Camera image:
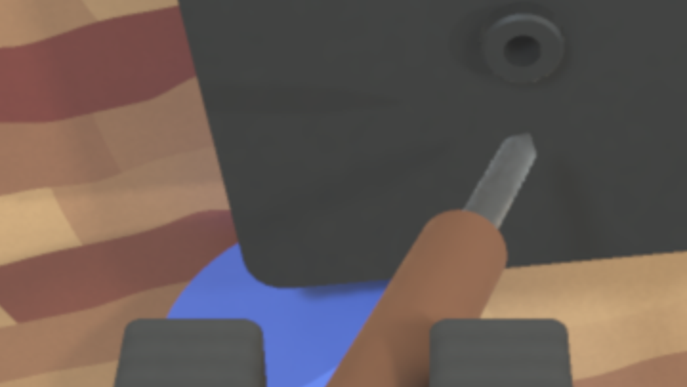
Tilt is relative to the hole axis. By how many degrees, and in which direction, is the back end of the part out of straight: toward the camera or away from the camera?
18°, toward the camera
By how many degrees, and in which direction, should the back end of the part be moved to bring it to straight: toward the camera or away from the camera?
18°, away from the camera
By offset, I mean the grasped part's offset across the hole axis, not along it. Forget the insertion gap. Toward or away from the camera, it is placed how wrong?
Too far away from the camera
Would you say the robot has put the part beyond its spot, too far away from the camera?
Yes
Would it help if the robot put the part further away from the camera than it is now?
No
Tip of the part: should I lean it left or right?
Left.
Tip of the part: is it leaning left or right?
Right.
